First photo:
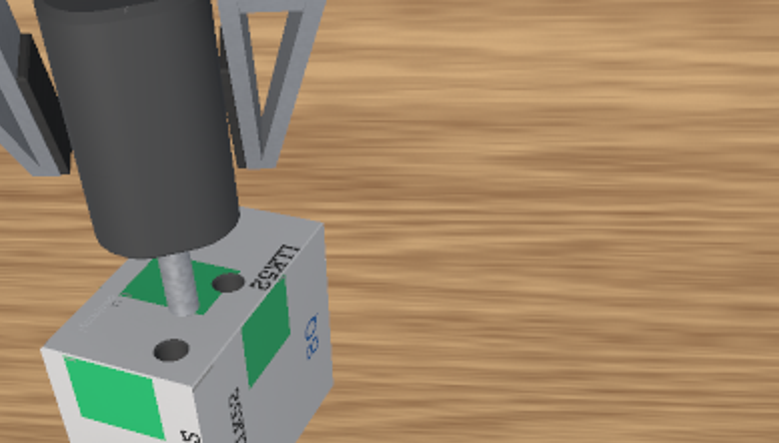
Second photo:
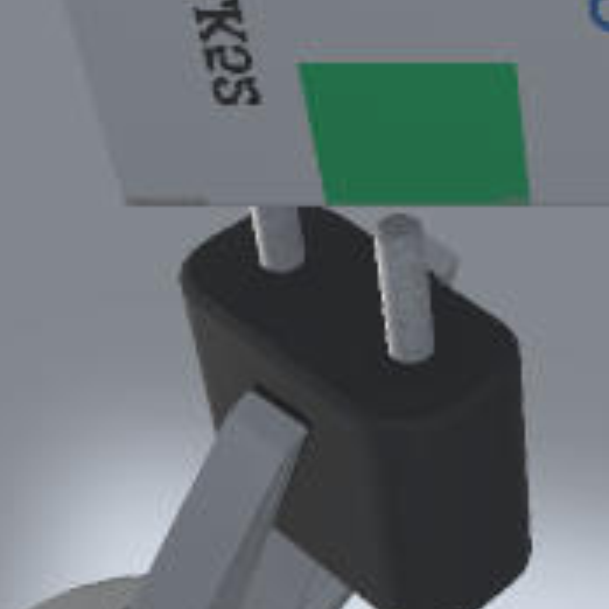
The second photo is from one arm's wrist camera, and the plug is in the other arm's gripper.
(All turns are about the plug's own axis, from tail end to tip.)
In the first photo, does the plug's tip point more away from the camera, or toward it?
Away
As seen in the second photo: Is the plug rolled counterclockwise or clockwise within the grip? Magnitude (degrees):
Clockwise, 16.2°
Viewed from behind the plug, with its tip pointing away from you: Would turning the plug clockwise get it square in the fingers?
Yes
